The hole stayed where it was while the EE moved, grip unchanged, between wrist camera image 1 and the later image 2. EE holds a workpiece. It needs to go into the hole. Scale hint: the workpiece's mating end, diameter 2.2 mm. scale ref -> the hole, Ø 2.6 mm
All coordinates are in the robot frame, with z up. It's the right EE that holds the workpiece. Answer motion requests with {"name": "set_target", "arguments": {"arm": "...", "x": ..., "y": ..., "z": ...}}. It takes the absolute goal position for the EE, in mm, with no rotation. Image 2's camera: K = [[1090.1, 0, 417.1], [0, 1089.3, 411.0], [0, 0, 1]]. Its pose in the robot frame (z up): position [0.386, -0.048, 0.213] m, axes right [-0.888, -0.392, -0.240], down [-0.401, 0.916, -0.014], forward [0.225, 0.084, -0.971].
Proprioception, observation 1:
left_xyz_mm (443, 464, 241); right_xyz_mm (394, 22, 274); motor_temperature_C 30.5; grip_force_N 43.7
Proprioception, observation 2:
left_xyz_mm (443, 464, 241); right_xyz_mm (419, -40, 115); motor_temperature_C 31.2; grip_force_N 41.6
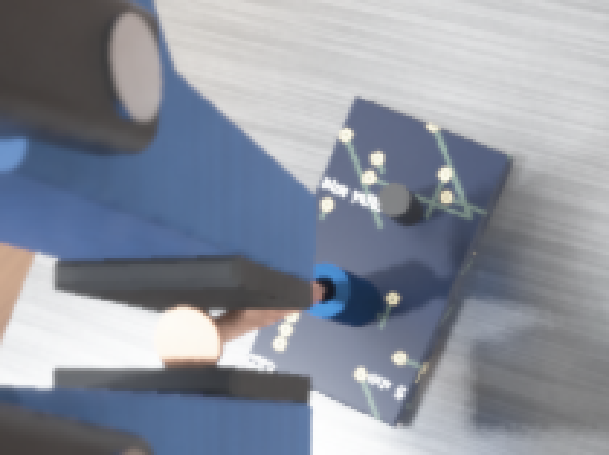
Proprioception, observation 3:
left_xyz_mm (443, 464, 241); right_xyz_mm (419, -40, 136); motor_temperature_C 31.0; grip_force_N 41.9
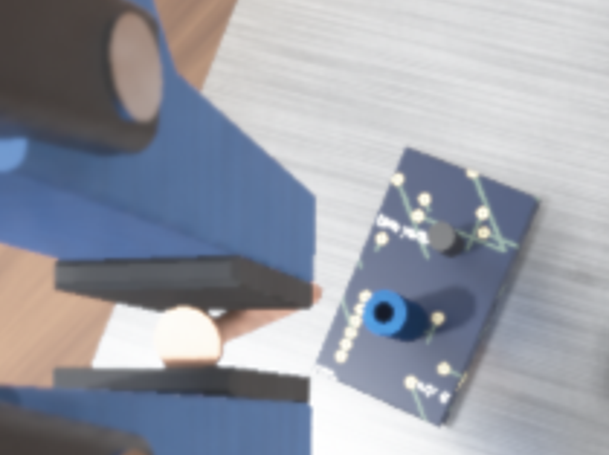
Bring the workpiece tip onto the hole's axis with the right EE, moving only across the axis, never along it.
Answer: {"name": "set_target", "arguments": {"arm": "right", "x": 419, "y": -40, "z": 136}}
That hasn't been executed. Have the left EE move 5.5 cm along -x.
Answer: {"name": "set_target", "arguments": {"arm": "left", "x": 388, "y": 464, "z": 241}}
